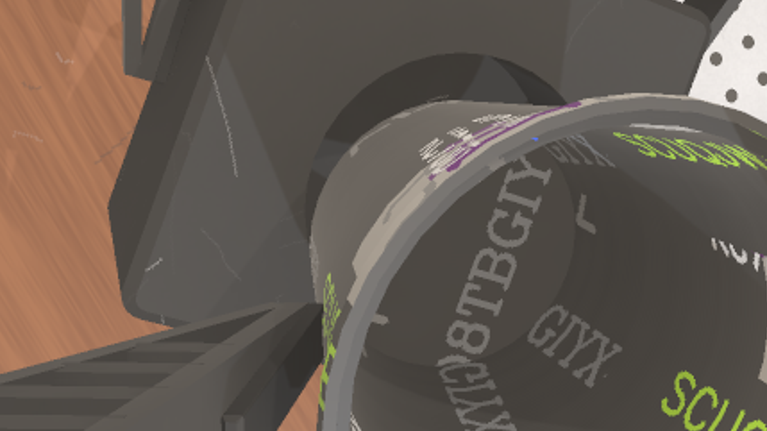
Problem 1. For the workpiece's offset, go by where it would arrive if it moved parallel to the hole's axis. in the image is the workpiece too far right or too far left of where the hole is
too far left

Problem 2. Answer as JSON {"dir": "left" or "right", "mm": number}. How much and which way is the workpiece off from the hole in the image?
{"dir": "left", "mm": 4}

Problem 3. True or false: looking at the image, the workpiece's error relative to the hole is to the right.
False

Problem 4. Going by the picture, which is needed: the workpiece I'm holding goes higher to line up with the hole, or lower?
higher

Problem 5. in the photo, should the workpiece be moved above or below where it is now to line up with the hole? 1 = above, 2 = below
1
